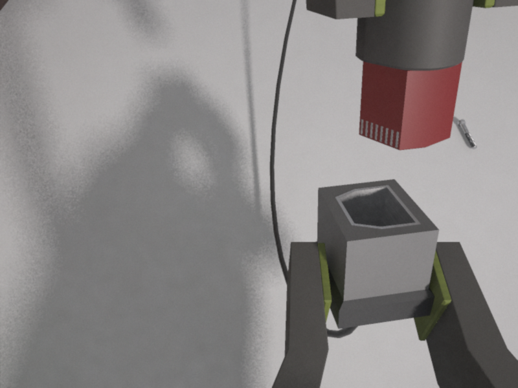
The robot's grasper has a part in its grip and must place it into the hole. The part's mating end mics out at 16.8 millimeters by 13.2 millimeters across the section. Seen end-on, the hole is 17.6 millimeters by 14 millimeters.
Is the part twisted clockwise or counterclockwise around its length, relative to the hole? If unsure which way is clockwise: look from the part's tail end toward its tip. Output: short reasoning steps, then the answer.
Across its tip, its midline runs from (371, 125) to (430, 146)
Matched to the hole, that would run from (384, 123) to (415, 149)
So it's rolled about 25° counterclockwise
Answer: counterclockwise
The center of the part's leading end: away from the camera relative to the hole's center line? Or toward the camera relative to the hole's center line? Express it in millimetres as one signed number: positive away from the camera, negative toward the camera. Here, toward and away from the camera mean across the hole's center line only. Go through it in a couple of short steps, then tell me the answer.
Tip at (398, 135), hole at (373, 206)
Gap along the axis ≈ 19.6 mm
Pushed straight in, it lands at (390, 209)
Its miss has a component of 0.6 px toward the camera
Scale that way ≈ 2.08 px/mm
Offset = 0.6 / 2.08 = 0.3 mm
Answer: -0.3
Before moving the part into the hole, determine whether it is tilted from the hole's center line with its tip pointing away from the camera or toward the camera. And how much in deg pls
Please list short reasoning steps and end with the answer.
Tip at (398, 135)
20 mm back along its center line: (408, 43)
If it were straight, that would be at (409, 43)
The difference has a component of 0.4 px away from the camera
At about 1.05 px/mm, that's 0.4 / 1.05 = 0.4 mm
Its tail end leans asin(0.4 / 20) = 1° that way, so its tip points toward the camera
Answer: toward, 1°
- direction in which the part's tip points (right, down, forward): [0.05, 0.88, 0.48]
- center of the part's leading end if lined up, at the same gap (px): (380, 133)
